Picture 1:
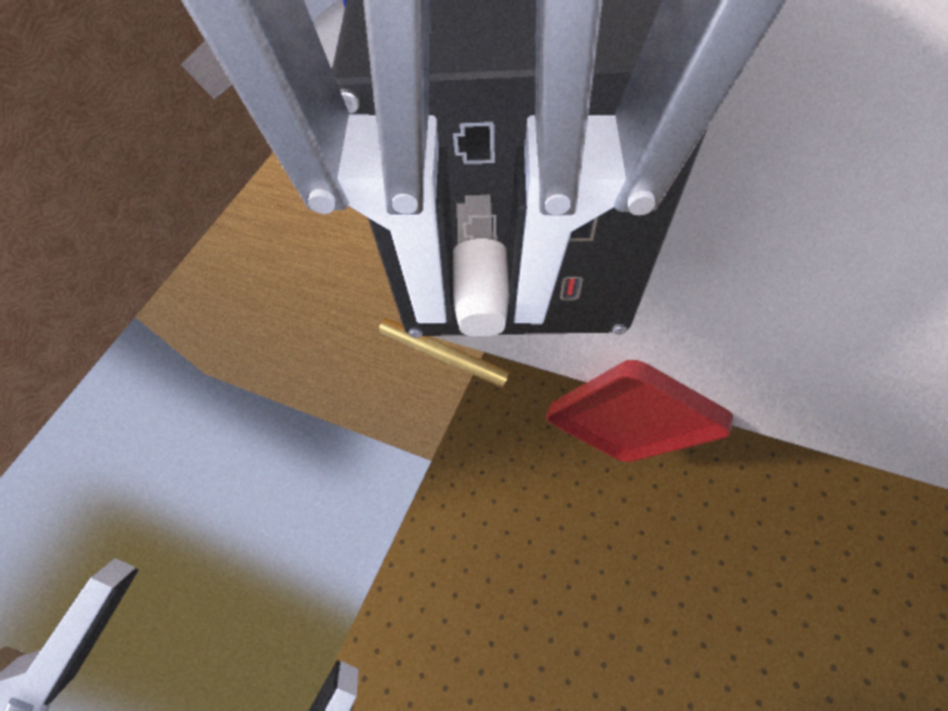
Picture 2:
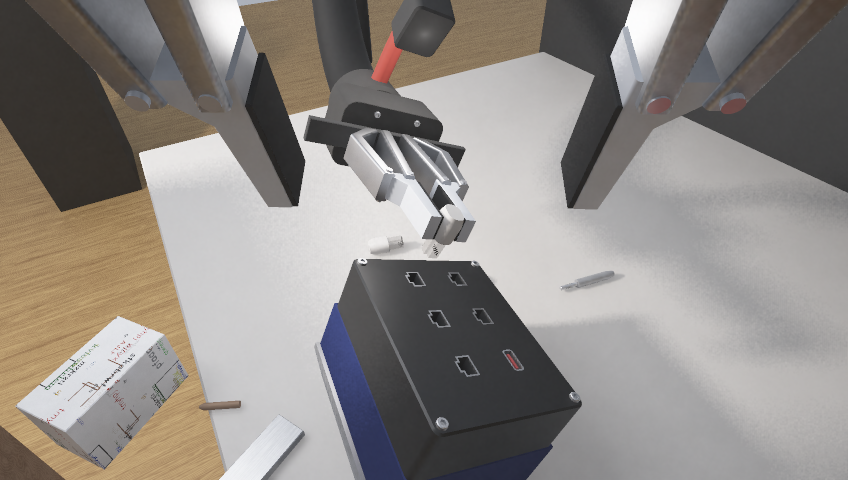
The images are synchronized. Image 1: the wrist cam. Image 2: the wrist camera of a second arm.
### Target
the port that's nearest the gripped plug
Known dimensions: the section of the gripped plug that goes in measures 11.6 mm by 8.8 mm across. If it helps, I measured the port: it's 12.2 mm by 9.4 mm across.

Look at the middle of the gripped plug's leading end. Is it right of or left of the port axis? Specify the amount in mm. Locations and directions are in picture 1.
right, 0.1 mm
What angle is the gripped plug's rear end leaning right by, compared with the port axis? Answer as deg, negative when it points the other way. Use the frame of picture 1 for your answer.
3
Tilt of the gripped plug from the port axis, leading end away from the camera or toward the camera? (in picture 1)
toward
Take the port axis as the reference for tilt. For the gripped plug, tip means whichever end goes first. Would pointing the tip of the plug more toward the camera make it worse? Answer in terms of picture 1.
Yes
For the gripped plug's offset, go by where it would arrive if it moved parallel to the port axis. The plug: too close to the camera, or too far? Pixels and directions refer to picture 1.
Too far
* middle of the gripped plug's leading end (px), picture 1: x=477, y=208
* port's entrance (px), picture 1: x=477, y=143
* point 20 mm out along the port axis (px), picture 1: x=477, y=194
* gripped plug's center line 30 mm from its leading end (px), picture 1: x=481, y=308
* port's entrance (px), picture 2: x=416, y=279
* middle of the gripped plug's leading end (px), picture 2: x=429, y=251
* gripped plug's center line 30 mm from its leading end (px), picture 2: x=451, y=217
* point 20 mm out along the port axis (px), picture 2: x=426, y=255
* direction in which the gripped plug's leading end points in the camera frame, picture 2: [-0.44, 0.71, 0.56]
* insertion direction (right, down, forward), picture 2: [-0.35, 0.80, 0.49]
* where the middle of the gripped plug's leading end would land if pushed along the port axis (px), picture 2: x=416, y=280
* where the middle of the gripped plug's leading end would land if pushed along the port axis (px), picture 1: x=478, y=146
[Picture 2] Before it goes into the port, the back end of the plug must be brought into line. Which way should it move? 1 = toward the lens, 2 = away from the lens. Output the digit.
2
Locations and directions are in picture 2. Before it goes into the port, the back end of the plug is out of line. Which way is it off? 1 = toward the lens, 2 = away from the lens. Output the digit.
1
